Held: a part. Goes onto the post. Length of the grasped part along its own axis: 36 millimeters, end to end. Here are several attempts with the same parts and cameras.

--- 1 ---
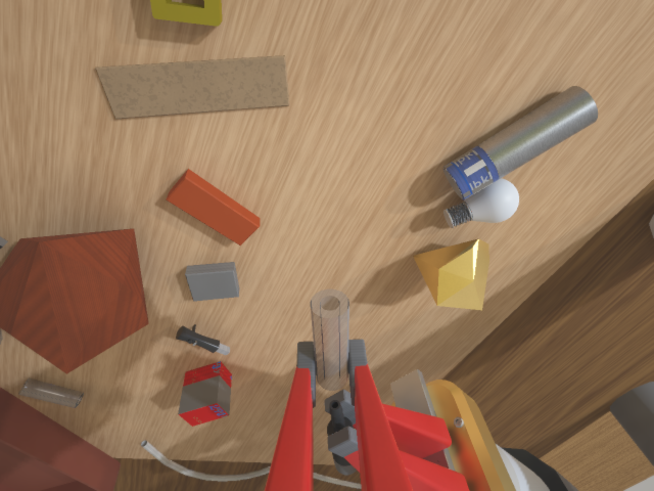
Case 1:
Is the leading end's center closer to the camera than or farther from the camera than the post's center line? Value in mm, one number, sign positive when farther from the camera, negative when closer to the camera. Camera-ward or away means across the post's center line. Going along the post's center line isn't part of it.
-0.8
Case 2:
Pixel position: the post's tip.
(334, 404)

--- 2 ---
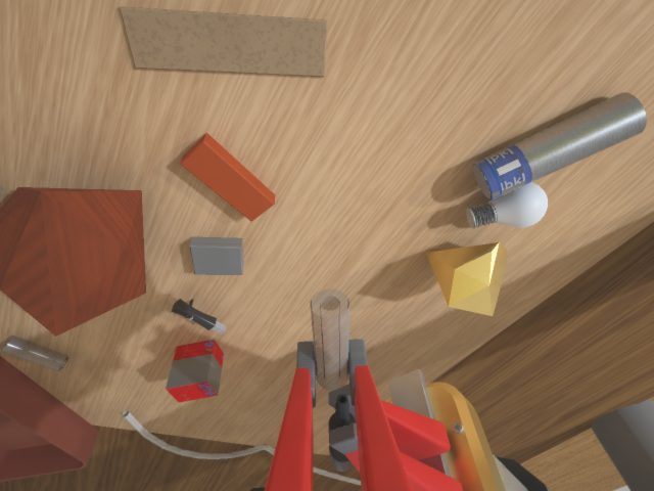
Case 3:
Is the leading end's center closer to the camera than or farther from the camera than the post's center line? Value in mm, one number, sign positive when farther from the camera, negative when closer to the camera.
+2.7
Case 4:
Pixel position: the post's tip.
(342, 399)

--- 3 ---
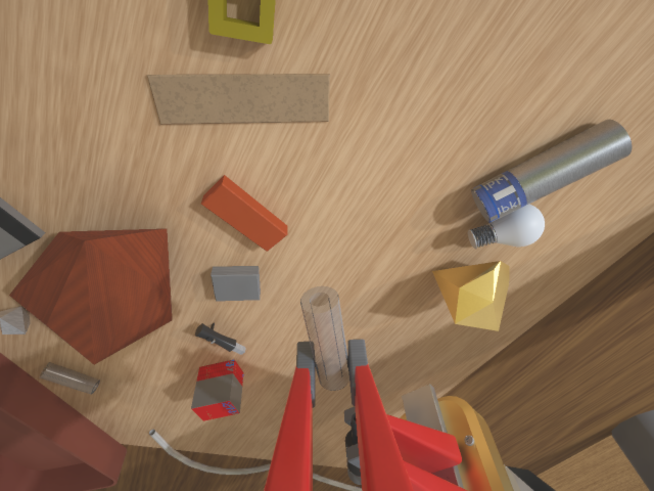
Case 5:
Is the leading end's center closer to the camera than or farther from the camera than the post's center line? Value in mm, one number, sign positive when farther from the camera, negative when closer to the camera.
0.0
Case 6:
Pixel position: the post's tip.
(356, 418)

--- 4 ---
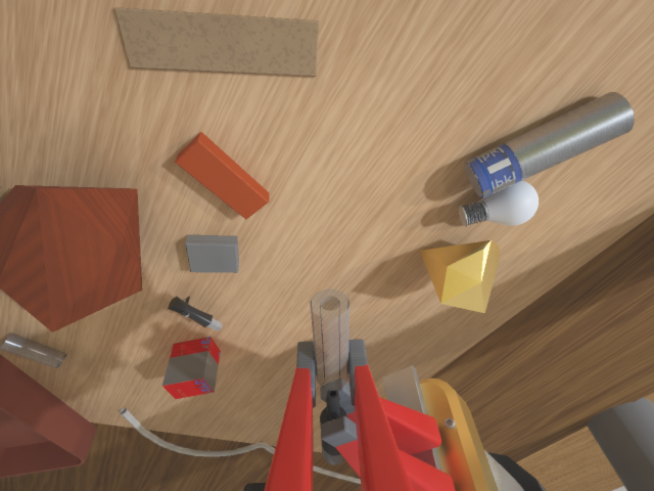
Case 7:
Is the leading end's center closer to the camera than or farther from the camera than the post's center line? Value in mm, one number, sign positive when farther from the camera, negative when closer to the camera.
0.0
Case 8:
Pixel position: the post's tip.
(332, 393)

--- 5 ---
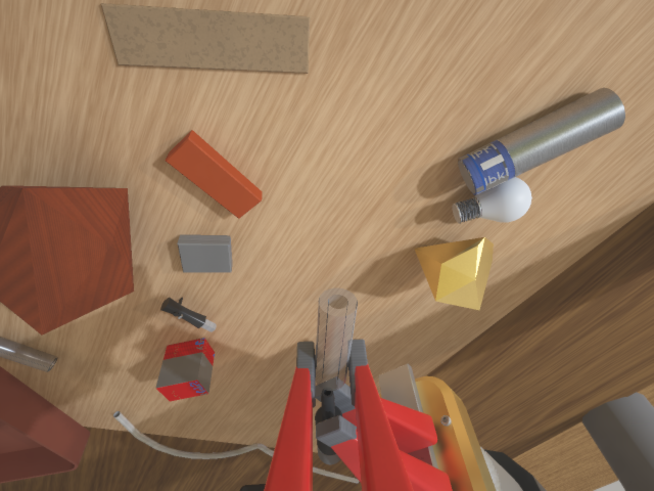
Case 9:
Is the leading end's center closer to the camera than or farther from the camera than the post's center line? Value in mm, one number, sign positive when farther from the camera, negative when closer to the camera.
+0.3
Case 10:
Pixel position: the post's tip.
(327, 392)

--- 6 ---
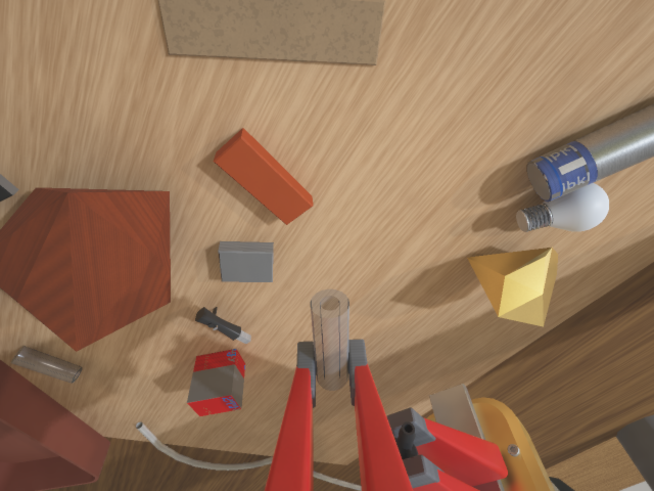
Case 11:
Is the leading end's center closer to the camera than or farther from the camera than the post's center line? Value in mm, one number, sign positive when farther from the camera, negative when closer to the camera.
+11.7
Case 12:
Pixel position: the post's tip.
(408, 428)

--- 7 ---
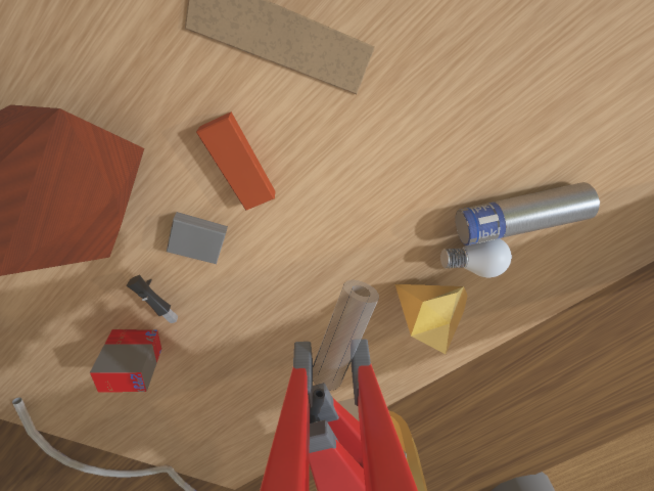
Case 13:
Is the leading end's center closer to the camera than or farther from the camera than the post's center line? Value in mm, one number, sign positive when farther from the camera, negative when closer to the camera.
0.0
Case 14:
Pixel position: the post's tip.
(319, 393)

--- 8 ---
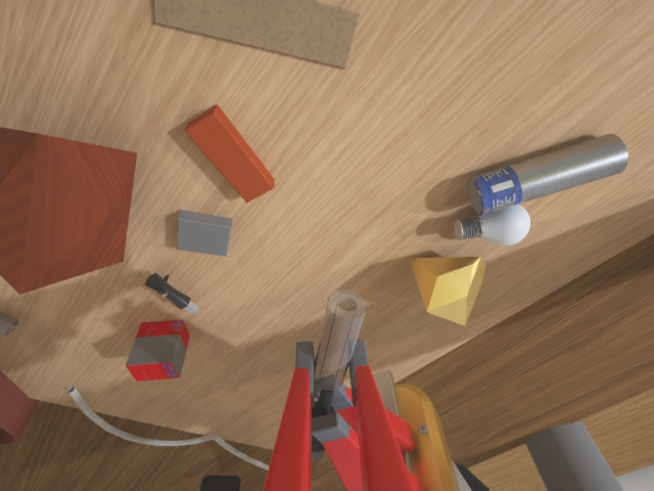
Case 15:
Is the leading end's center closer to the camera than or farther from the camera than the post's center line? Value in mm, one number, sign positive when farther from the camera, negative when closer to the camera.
-0.3
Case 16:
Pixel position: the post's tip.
(328, 388)
